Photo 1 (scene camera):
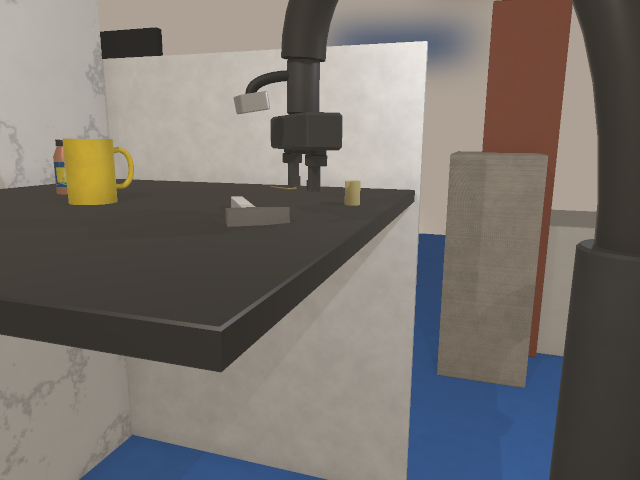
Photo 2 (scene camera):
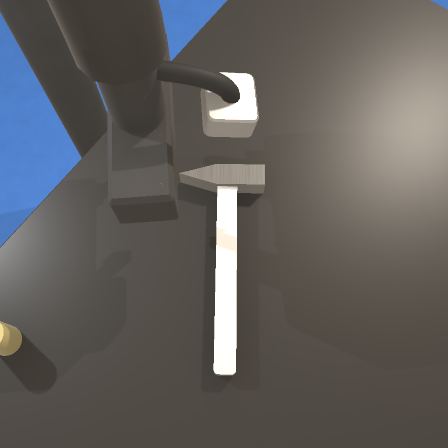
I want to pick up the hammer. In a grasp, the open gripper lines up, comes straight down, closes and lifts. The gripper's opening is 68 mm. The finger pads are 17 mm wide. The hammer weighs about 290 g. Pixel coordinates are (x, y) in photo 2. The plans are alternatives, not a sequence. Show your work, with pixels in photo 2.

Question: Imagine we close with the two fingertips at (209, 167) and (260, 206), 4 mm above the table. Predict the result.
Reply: Way in: clear.
The fingers overlap it by 18 mm from their tips.
Width at the pads: 49 mm
Once gripped, the pads press on it about 30° from head-on.
Weight: about 290 g
Center of mass: (229, 189), 10 mm horizontally from the middle of where it's gripped
The pads can hold that.
Answer: It's held firmly, and lifts cleanly.

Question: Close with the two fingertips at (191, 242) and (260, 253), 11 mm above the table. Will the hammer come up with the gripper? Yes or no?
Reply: Way in: clear.
The fingers overlap it by 6 mm from their tips.
Width at the pads: 21 mm
Once gripped, the pads press on it head-on.
Weight: about 290 g
Center of mass: (229, 189), 62 mm horizontally from the middle of where it's gripped
The pads can hold that.
Answer: Yes

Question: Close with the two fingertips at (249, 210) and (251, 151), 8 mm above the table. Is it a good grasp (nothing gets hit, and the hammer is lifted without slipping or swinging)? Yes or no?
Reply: Way in: clear.
The fingers overlap it by 14 mm from their tips.
Width at the pads: 22 mm
Once gripped, the pads press on it head-on.
Weight: about 290 g
Center of mass: (229, 189), 25 mm horizontally from the middle of where it's gripped
The pads can hold that.
Answer: Yes

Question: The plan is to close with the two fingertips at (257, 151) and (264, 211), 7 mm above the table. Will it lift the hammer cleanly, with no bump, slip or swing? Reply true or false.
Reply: Way in: clear.
The fingers overlap it by 15 mm from their tips.
Width at the pads: 22 mm
Once gripped, the pads press on it head-on.
Weight: about 290 g
Center of mass: (229, 189), 34 mm horizontally from the middle of where it's gripped
The pads can hold that.
Answer: true

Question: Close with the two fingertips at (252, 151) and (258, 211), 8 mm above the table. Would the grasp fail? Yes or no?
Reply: Way in: clear.
The fingers overlap it by 14 mm from their tips.
Width at the pads: 23 mm
Once gripped, the pads press on it head-on.
Weight: about 290 g
Center of mass: (229, 189), 29 mm horizontally from the middle of where it's gripped
The pads can hold that.
Answer: No

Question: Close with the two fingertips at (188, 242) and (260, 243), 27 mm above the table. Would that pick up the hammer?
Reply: Way in: clear.
Between the pads: nothing. They close 11 mm short of it.
Answer: No
